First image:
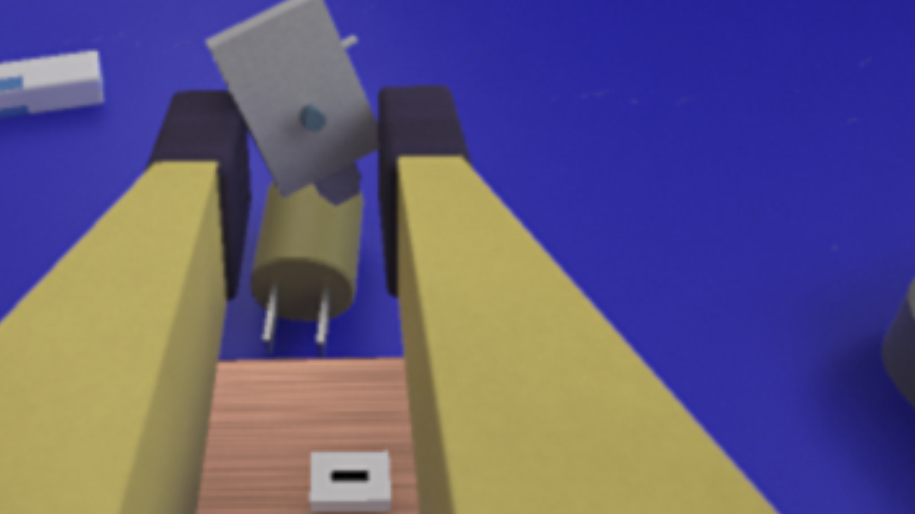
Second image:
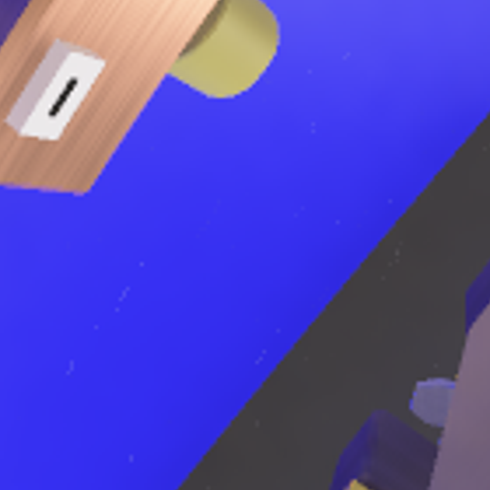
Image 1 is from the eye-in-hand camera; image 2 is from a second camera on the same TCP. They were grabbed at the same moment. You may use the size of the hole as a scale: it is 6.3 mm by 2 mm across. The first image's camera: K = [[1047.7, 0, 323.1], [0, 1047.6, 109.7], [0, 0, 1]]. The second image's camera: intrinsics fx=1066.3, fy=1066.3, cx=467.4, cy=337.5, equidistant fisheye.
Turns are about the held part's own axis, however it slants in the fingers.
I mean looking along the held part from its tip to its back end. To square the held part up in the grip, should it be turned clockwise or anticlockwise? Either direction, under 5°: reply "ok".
Anticlockwise
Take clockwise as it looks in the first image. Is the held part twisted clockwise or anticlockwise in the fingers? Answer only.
Anticlockwise
